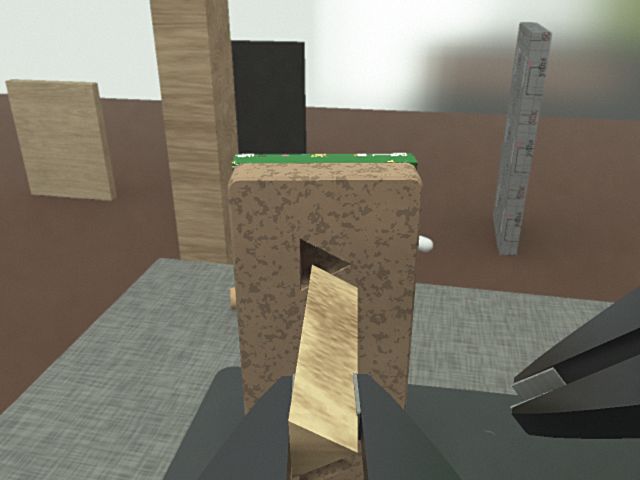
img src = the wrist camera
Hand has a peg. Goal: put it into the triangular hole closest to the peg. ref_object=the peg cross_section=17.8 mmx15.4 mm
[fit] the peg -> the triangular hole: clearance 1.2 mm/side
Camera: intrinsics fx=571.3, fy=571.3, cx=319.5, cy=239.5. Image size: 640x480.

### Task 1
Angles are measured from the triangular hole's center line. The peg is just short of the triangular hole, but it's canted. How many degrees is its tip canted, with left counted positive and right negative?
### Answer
-4°
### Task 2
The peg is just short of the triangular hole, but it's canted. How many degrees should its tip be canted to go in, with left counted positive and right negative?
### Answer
+4°
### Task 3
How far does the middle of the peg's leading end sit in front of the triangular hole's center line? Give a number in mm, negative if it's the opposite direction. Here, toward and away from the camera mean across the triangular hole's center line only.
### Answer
2
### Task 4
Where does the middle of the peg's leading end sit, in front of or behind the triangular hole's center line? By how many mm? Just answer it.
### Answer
2 mm in front
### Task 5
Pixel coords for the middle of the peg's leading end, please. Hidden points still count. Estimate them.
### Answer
x=327, y=287
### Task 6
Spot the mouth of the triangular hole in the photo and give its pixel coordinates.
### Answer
x=317, y=265
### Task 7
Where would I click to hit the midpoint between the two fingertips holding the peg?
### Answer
x=325, y=386
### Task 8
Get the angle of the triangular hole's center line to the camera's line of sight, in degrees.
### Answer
28
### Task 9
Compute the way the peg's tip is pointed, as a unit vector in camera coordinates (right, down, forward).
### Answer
[0.06, -0.43, 0.90]
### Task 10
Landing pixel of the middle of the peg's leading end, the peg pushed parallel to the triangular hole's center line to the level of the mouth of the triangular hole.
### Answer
x=326, y=261
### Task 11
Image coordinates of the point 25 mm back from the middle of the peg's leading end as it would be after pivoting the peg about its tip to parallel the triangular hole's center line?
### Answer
x=329, y=328
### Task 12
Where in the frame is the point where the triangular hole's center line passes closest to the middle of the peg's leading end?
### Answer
x=317, y=291
